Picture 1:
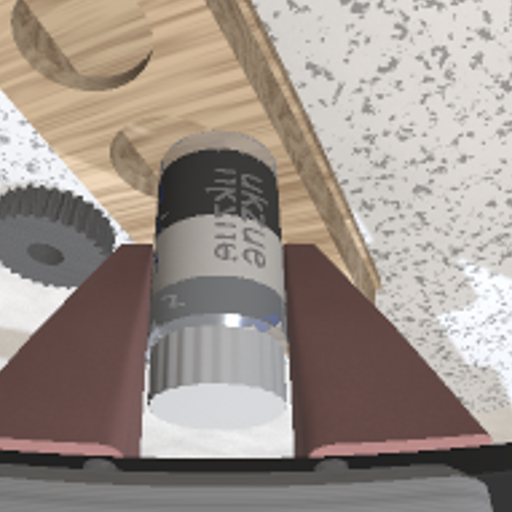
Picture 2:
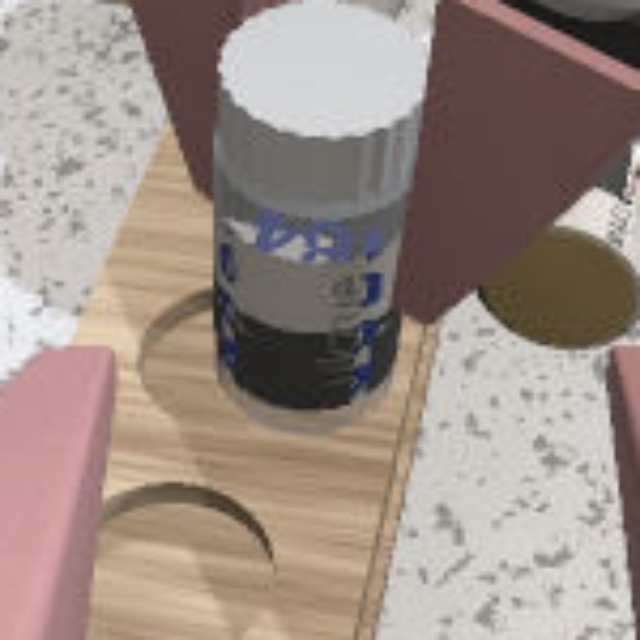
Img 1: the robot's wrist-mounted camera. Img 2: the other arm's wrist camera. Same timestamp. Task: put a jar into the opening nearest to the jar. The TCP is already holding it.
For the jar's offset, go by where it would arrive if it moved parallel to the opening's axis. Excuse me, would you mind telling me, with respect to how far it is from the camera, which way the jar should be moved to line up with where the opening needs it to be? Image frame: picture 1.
Farther from the camera
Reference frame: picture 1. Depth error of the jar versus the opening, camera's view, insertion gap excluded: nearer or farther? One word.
nearer
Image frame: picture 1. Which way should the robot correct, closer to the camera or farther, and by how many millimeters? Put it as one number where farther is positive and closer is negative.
+4.7 mm
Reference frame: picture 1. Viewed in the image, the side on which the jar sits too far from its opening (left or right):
Right
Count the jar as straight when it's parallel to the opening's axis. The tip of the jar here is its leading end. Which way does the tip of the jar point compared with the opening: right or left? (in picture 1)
Left
